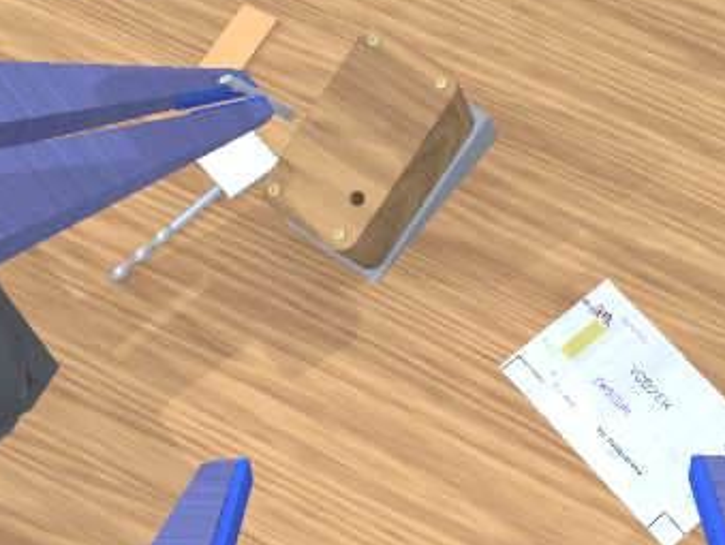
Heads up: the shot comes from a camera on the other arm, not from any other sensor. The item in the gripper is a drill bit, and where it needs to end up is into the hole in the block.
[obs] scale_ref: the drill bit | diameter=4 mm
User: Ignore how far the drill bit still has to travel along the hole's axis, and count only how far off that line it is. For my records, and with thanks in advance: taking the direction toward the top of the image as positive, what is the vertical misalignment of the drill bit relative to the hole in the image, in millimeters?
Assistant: +27 mm
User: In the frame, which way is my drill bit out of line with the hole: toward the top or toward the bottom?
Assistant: top
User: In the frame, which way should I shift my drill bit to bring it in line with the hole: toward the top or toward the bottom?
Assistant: bottom
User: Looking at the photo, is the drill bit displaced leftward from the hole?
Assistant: Yes
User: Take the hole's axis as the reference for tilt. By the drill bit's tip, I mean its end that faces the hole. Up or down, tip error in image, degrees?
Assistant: Up 8°
